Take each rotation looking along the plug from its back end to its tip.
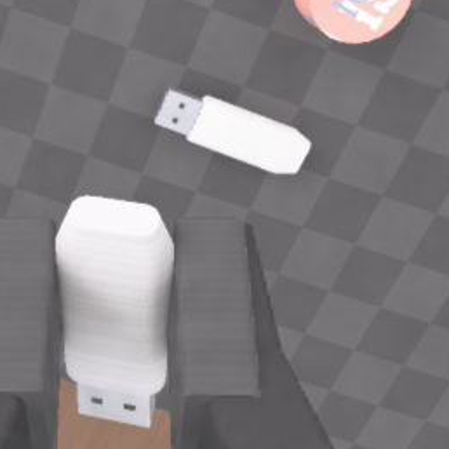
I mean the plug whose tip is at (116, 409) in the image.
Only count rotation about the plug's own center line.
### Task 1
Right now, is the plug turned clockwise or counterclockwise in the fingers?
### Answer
Clockwise
